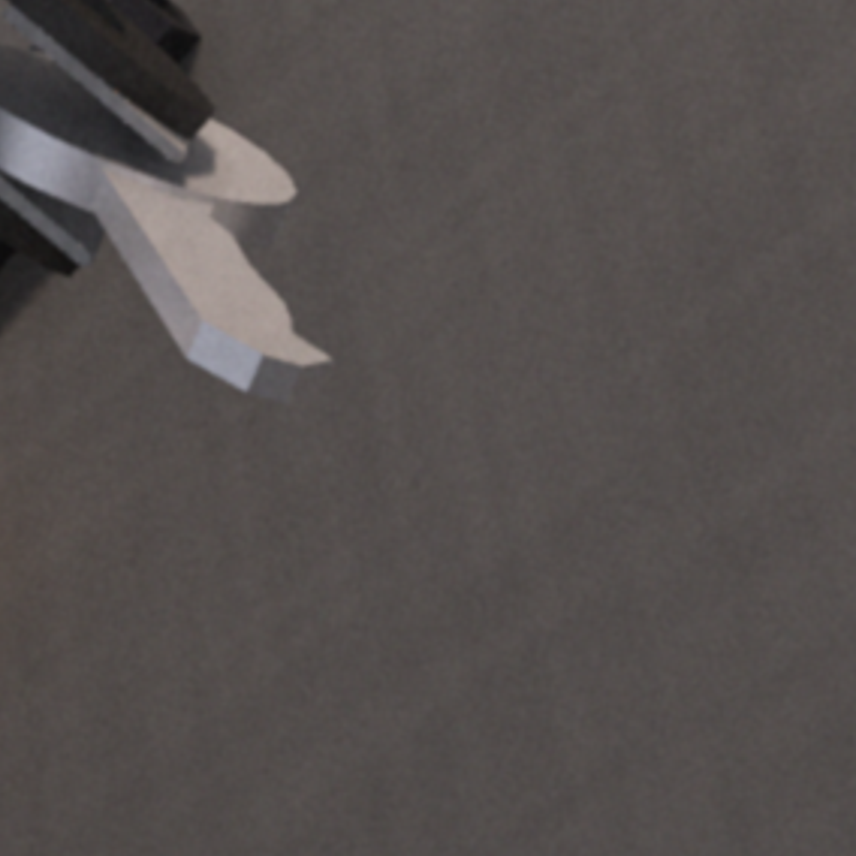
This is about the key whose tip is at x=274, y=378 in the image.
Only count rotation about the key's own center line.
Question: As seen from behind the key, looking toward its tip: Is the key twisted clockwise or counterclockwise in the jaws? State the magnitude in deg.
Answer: Clockwise, 19°
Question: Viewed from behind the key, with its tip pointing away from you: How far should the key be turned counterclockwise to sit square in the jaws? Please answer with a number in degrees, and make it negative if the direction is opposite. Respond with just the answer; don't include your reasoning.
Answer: +19
